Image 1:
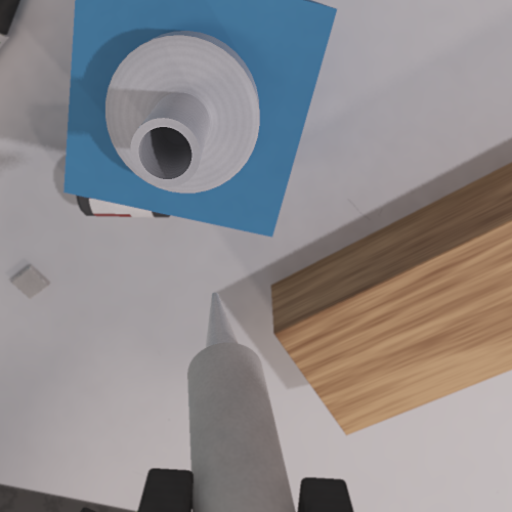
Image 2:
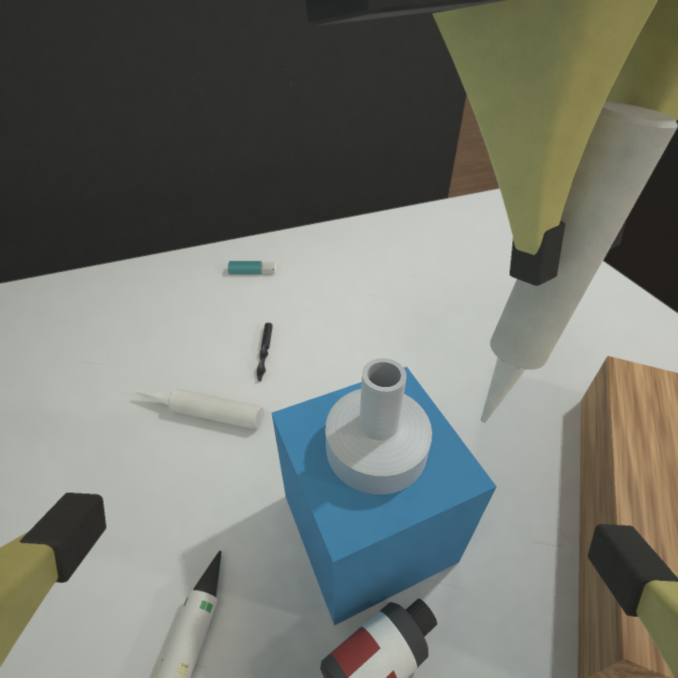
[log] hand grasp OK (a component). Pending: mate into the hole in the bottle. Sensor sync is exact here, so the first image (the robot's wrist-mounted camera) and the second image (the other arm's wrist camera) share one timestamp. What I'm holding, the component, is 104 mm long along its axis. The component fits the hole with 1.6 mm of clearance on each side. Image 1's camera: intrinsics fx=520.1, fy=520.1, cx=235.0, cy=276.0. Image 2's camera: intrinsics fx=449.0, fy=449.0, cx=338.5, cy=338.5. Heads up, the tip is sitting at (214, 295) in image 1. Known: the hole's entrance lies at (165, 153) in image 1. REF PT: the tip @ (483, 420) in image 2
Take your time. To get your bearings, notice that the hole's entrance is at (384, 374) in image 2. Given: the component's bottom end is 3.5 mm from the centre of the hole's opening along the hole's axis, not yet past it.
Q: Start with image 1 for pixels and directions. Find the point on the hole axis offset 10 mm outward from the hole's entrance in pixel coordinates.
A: (159, 165)
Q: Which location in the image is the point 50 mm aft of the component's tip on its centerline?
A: (231, 421)
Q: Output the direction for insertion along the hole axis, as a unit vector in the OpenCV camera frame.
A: [0.03, -0.49, 0.87]
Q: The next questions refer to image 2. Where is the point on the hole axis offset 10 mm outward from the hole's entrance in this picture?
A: (385, 357)
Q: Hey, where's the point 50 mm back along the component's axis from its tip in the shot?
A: (537, 310)
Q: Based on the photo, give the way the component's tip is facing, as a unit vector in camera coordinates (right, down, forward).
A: [-0.12, 0.76, 0.63]
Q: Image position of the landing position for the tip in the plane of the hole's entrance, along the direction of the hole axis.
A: (481, 426)
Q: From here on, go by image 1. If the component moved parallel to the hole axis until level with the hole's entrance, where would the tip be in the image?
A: (215, 289)
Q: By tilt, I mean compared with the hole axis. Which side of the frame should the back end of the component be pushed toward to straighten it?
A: Left
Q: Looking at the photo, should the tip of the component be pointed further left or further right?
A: It should be pointed further right.
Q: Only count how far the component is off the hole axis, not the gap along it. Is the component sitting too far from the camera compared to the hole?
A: Yes
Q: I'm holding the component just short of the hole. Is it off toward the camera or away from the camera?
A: It's off away from the camera.
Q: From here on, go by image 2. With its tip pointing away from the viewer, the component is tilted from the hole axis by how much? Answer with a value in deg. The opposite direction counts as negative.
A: -6
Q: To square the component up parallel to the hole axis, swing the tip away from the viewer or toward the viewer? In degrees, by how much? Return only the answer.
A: away, 6°
